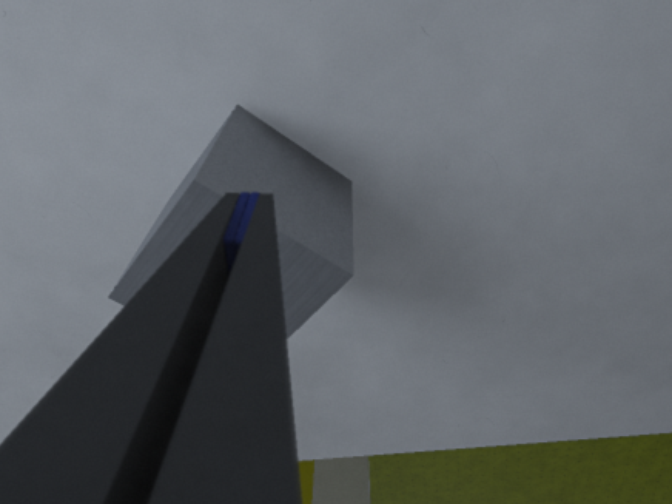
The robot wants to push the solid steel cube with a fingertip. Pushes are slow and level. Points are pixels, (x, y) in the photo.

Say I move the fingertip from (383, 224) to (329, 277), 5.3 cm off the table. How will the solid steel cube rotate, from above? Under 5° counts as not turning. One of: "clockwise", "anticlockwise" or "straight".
clockwise
